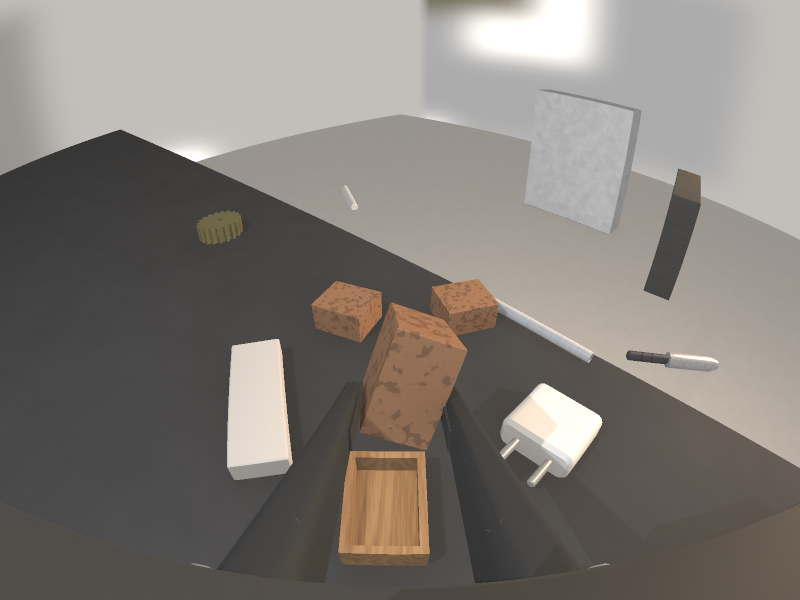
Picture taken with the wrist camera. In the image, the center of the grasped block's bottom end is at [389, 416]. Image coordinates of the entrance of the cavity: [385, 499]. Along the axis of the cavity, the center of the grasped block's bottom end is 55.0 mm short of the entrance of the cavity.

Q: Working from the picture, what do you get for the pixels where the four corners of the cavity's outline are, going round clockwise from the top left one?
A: [355, 457], [417, 457], [419, 545], [348, 544]
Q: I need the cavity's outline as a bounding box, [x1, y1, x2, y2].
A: [348, 457, 419, 545]
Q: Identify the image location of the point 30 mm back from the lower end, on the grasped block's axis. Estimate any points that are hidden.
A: [423, 327]
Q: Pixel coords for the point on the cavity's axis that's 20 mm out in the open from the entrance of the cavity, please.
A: [383, 474]
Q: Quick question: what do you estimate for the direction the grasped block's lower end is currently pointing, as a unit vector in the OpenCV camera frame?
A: [-0.33, 0.93, 0.14]
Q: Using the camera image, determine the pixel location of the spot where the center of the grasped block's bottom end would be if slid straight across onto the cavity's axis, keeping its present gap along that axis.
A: [380, 416]
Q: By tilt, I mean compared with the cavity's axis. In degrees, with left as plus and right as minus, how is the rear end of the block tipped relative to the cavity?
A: -21°
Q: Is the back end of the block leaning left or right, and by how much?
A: Right, 21°
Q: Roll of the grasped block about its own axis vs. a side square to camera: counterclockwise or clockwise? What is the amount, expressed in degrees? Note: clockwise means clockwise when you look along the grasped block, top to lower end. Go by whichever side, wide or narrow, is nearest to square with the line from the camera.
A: counterclockwise, 12°
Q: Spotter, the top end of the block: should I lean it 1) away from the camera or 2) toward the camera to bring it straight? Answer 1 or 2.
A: 2
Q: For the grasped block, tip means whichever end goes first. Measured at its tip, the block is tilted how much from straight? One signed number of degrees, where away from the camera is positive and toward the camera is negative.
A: -25°
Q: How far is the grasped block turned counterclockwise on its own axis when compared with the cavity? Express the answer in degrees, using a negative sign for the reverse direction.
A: 0
